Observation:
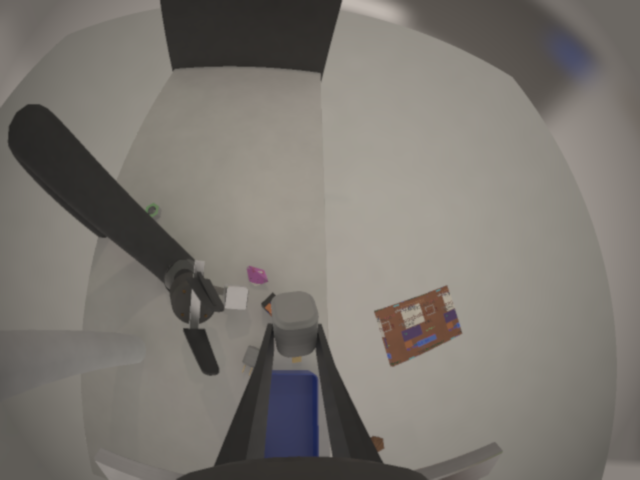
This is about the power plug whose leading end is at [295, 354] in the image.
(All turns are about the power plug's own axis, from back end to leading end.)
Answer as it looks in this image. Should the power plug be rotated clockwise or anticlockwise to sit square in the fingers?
Clockwise

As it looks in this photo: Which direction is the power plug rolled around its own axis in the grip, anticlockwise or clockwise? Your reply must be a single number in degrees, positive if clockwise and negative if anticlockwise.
-10
